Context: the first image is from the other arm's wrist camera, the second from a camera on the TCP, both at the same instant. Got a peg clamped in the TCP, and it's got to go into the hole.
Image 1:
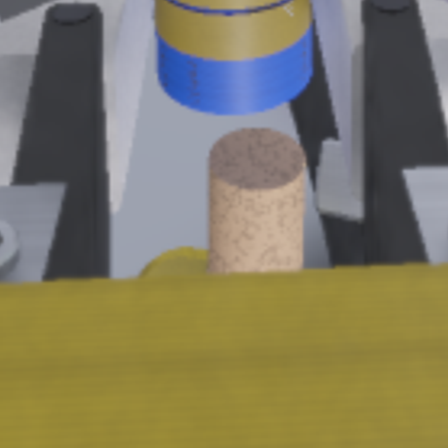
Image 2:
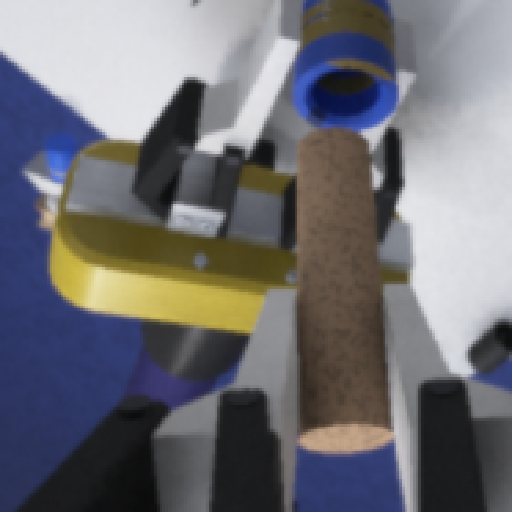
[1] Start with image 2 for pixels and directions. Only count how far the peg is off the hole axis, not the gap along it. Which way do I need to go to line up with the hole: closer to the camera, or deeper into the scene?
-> Deeper into the scene.
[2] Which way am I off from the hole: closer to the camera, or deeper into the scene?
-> Closer to the camera.
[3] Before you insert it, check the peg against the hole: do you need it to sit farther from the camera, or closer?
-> Farther
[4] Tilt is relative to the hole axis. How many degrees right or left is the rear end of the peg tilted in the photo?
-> 1.6° right.
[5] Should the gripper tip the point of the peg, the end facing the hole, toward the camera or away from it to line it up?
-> Away from it
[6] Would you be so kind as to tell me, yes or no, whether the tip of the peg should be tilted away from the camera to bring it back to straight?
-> Yes
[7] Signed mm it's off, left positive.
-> 3.3 mm
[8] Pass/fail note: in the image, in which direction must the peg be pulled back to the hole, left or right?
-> Right
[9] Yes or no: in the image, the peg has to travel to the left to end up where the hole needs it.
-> No
